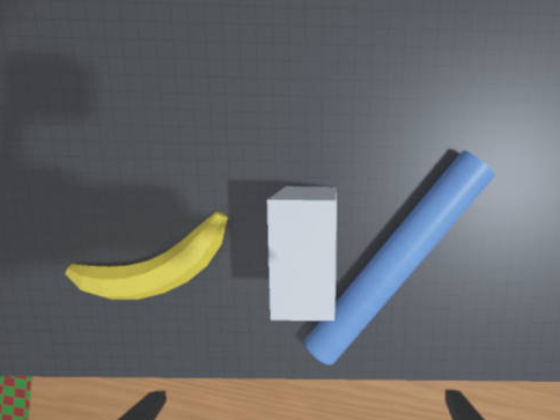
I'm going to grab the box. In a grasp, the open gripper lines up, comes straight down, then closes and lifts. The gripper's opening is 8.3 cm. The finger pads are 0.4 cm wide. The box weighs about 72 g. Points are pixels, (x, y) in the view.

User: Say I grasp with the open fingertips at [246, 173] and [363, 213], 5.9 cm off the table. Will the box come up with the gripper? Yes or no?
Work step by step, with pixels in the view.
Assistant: Way in: clear.
The fingers overlap it by 3.0 cm from their tips.
They only catch its edge, so the first finger pushes it aside.
Answer: No
